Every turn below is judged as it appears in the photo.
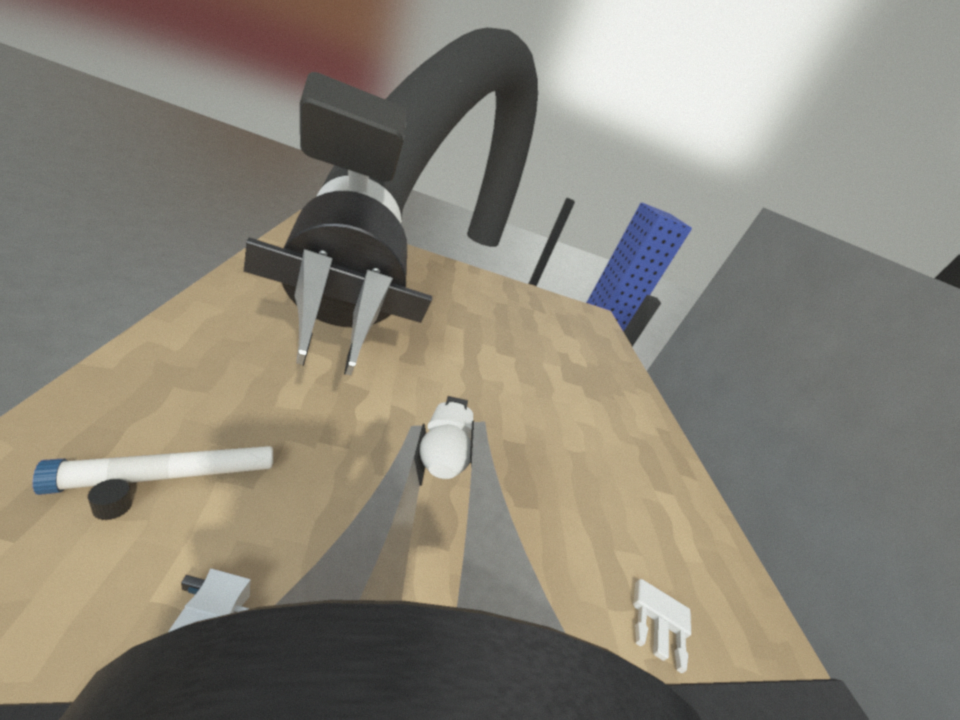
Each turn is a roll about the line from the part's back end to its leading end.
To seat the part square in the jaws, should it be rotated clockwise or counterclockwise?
counterclockwise
